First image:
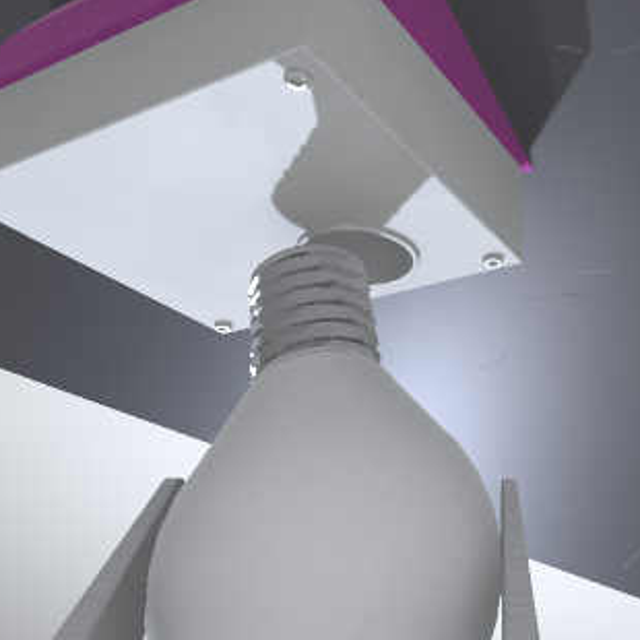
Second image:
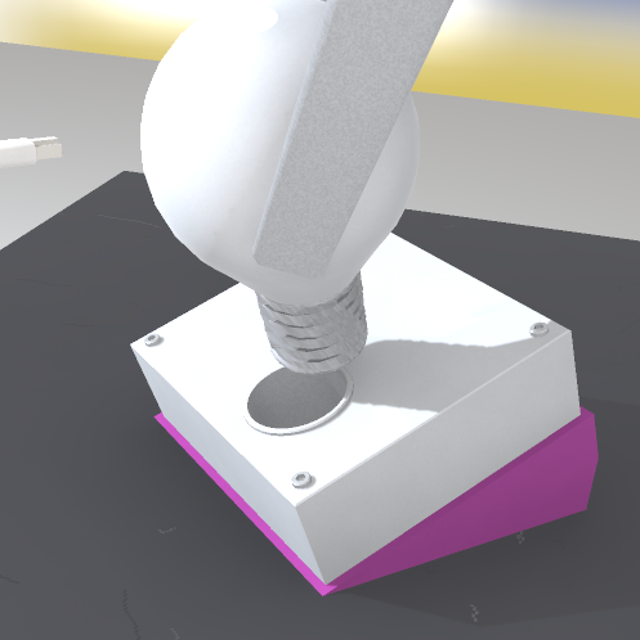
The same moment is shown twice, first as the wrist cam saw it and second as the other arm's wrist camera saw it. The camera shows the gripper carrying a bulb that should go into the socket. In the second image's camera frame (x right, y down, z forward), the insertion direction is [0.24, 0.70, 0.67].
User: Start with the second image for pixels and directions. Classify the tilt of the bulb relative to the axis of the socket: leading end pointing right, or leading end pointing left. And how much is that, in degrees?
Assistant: 4° left
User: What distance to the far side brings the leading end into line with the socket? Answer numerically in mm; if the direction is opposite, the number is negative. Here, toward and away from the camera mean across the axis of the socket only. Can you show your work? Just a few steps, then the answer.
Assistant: The second image: leading end at (318, 338), socket at (296, 393)
The first image: leading end at (309, 276), socket at (357, 259)
Let g be the gap along the axis, d the offset away from the second image's camera, and s the offset to the right in the second image
s ≈ 9.8 mm
In the second image it looks 11.4 mm out along the axis: 0.81 g + 0.59 d - 0.01 s = 11.4
In the first image it looks -9.9 mm across the axis (right is positive): -0.95 d - 0.31 s = -9.9
Solving: g = 8.9 mm, d = 7.2 mm
So: -7.2
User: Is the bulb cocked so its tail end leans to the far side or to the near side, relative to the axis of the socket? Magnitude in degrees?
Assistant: 14° to the near side
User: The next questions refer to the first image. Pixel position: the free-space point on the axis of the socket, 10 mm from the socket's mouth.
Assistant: (352, 298)
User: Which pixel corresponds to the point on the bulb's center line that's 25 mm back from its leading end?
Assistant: (317, 380)
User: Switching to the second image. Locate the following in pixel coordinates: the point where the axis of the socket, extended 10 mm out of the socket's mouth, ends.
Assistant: (286, 363)
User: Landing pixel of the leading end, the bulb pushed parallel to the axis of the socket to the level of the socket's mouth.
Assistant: (327, 366)
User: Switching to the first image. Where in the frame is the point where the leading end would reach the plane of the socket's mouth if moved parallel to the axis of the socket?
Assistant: (315, 240)
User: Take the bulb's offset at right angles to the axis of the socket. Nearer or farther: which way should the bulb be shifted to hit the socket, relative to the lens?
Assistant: Farther
